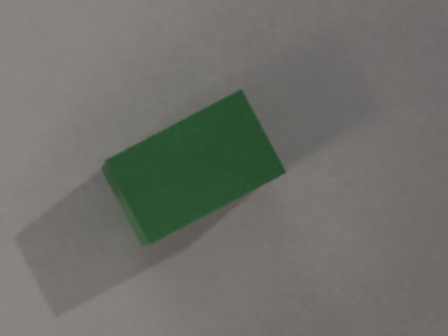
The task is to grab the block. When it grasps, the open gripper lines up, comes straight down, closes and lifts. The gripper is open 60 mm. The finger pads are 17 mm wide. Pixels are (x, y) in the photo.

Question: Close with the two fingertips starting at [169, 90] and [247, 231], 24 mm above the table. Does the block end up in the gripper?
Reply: Yes
